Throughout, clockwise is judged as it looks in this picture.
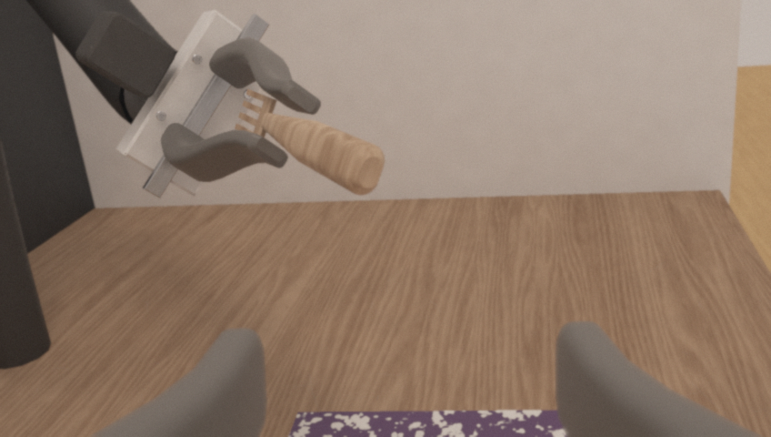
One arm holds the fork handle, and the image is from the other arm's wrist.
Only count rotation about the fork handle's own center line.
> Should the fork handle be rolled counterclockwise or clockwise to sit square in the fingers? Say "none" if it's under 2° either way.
clockwise
